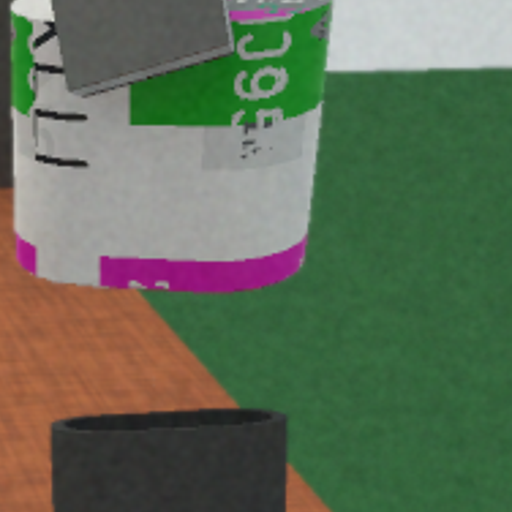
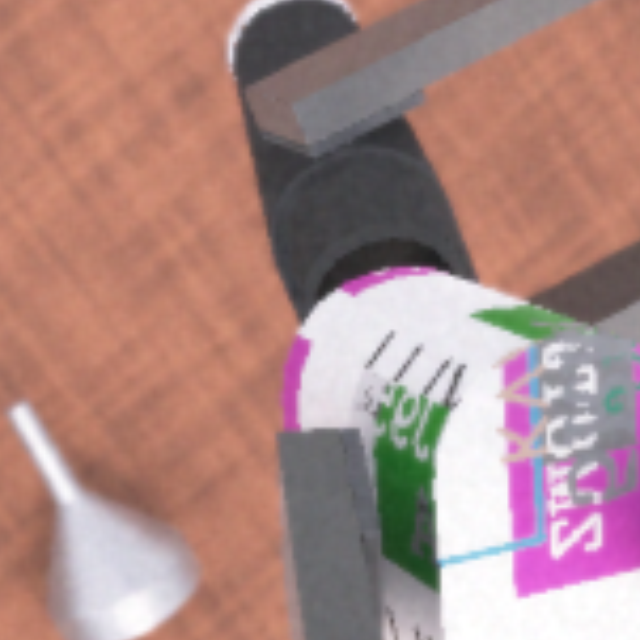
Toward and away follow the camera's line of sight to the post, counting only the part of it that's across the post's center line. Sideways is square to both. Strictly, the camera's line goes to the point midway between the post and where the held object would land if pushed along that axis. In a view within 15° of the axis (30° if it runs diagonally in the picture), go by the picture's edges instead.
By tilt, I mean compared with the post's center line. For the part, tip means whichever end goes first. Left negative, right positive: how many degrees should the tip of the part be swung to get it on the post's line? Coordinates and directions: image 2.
21°

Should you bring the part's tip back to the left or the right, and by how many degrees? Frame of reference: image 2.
The right, 21°

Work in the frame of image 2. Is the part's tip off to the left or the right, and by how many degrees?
The left, 21°

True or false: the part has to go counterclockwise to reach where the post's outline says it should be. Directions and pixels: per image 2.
True.

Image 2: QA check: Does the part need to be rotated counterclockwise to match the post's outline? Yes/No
Yes

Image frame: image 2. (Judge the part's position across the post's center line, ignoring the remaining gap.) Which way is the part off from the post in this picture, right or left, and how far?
Left, 4 mm

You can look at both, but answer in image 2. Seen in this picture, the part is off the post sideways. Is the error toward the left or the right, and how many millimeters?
Toward the left, 4 mm
